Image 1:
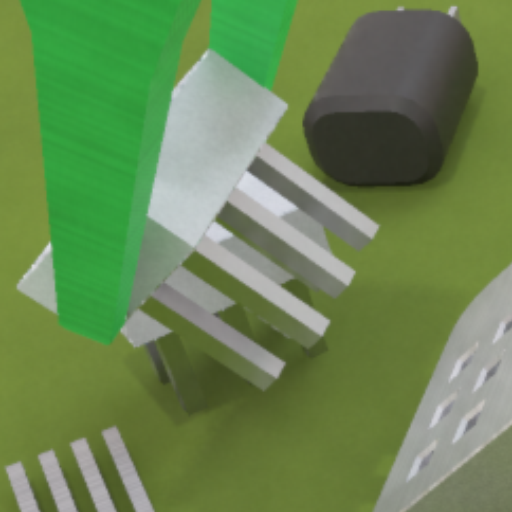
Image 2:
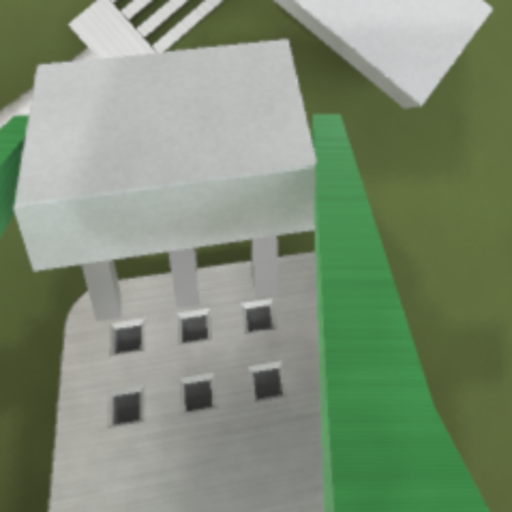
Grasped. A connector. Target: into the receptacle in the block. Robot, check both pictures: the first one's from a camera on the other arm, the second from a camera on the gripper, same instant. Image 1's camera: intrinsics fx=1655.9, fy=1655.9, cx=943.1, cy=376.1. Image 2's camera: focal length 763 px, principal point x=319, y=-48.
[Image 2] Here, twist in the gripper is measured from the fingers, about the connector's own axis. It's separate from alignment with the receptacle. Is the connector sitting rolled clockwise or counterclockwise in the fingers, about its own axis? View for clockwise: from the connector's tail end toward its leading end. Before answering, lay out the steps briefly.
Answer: Across its leading end, its midline runs from x=98, y=274 to x=270, y=249
Square in the fingers, that would run from x=100, y=262 to x=271, y=261
So it's rolled about 9° counterclockwise
=> counterclockwise

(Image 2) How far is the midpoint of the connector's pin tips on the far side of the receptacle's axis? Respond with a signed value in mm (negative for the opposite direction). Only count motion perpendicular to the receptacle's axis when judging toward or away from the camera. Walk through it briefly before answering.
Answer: Image 2: leading end at x=186, y=261, receptacle at x=196, y=358
Image 1: leading end at x=323, y=306, receptacle at x=466, y=389
Let g be the gap along the axis, d the offset away from image 2's camera, and s the offset to the right in image 2
s ≈ 0.1 mm
In image 2 it looks 14.1 mm out along the axis: 0.47 g + 0.88 d = 14.1
In image 1 it looks 24.4 mm out along the axis: 0.97 g + 0.15 d + 0.19 s = 24.4
Solving: g = 24.7 mm, d = 2.8 mm
=> 2.8
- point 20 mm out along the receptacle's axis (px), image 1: x=359, y=314
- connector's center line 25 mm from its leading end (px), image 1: x=176, y=204
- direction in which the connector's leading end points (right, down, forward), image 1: [0.69, 0.57, 0.45]
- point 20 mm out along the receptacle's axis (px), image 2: x=189, y=294
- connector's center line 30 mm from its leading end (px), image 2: x=170, y=134
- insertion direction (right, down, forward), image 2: [-0.03, 0.82, 0.57]
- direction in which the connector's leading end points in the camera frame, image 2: [-0.03, 0.82, 0.57]
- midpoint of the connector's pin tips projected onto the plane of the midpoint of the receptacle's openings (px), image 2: x=195, y=343
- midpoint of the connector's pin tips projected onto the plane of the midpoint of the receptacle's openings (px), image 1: x=455, y=398

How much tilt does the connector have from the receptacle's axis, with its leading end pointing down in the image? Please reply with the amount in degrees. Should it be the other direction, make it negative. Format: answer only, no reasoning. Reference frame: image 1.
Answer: 0
